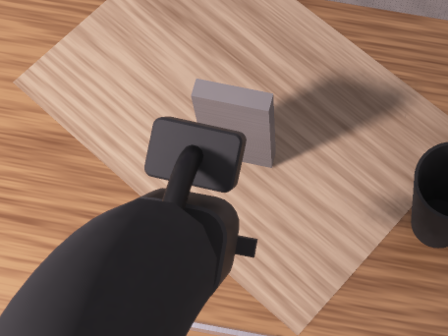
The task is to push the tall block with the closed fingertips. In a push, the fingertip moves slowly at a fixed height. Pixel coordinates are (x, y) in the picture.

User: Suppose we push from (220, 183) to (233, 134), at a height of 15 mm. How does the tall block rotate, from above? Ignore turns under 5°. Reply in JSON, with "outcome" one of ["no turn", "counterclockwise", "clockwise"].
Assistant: {"outcome": "clockwise"}
